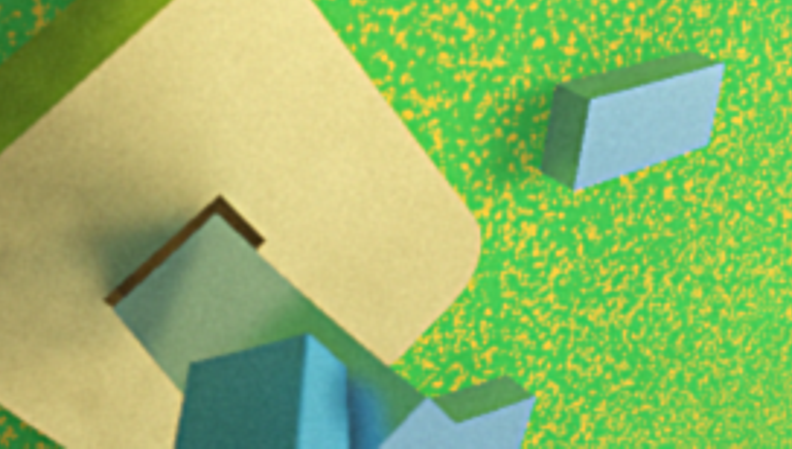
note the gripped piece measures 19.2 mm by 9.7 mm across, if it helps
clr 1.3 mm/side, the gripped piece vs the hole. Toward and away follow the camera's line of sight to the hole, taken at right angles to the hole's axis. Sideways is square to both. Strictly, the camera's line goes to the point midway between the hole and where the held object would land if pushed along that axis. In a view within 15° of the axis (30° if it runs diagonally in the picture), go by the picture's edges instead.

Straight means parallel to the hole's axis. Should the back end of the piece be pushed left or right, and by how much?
Left, 2°

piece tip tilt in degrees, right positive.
-2

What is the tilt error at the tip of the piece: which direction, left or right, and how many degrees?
Left, 2°

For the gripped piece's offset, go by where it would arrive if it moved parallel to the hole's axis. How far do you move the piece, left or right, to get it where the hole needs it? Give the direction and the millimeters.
1.2 mm right

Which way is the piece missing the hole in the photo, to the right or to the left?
It's missing it to the left.

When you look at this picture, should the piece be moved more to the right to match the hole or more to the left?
right

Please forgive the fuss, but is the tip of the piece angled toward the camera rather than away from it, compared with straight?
Yes

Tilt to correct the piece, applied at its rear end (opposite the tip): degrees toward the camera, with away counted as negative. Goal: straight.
4°
